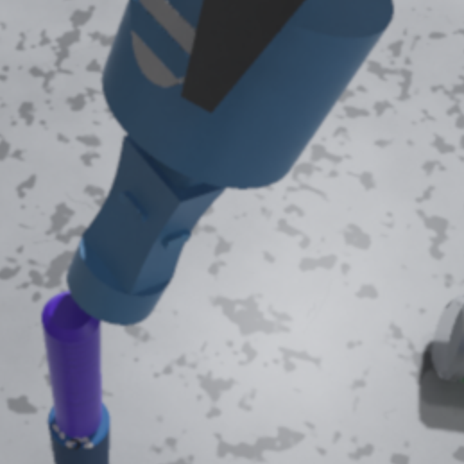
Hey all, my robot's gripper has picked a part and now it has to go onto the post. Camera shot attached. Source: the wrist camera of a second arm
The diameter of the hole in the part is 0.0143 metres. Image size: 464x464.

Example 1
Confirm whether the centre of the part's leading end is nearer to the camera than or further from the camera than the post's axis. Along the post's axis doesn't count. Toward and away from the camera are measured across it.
further

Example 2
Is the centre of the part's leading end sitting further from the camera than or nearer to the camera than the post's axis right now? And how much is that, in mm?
2.5 mm further

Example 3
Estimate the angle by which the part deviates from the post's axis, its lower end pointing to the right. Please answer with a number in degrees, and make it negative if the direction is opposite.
-20

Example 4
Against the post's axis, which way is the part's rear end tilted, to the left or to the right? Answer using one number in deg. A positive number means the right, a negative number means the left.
20

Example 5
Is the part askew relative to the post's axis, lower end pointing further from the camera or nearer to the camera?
nearer

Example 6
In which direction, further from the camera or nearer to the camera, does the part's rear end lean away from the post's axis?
further

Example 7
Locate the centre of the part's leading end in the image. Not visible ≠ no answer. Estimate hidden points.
[111, 288]

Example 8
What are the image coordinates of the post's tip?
[70, 311]

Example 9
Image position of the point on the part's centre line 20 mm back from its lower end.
[146, 220]

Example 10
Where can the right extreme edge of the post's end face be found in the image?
[92, 310]

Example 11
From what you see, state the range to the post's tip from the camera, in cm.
16.7 cm

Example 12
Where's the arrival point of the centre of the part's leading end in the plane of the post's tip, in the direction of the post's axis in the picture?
[111, 300]
